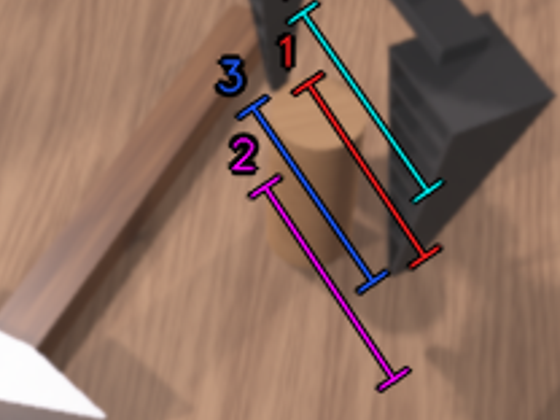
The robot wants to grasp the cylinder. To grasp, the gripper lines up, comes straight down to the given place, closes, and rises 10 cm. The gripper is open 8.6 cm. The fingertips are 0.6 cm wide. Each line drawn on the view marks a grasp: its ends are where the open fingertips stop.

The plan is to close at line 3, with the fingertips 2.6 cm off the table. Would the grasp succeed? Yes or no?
Yes
